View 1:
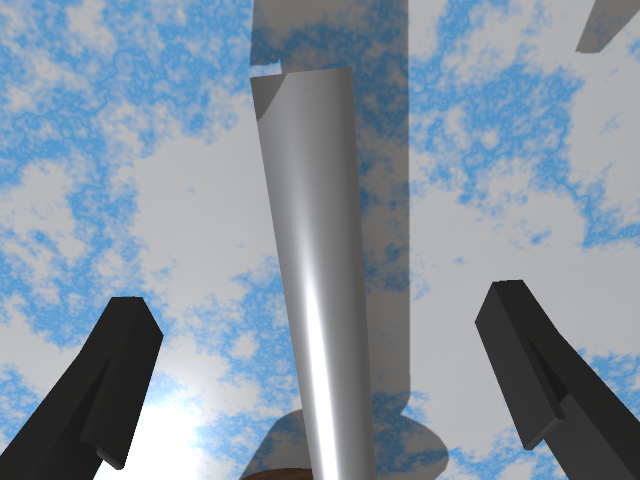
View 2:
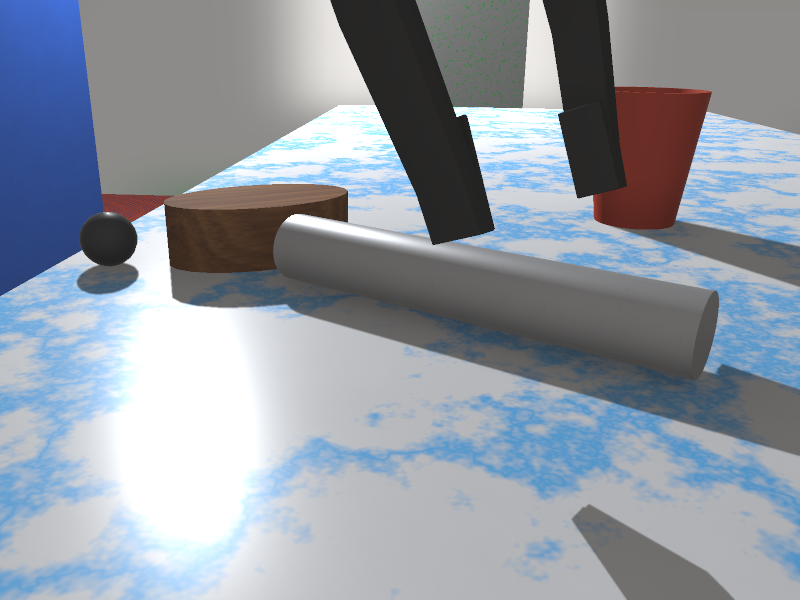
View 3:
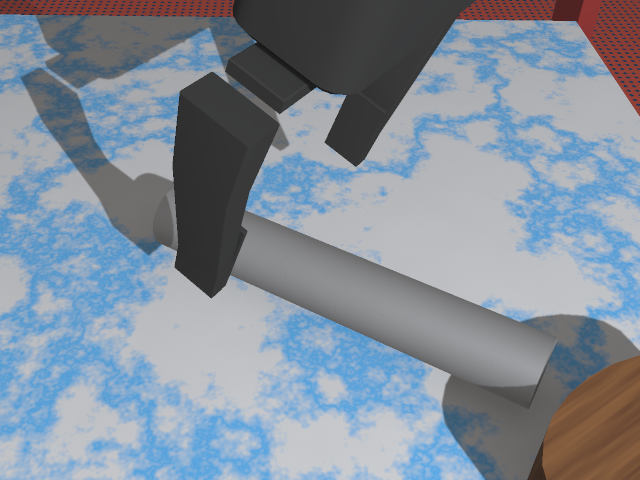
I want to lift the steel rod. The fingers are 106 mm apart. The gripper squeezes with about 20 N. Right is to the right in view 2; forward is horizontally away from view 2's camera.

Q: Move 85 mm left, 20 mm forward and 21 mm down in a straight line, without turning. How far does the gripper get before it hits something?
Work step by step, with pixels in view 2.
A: Path of the gripper's tip: [542, 211] to [340, 245]
Height above the table: 54 mm to 34 mm
Nothing is in the way.
Answer: All the way
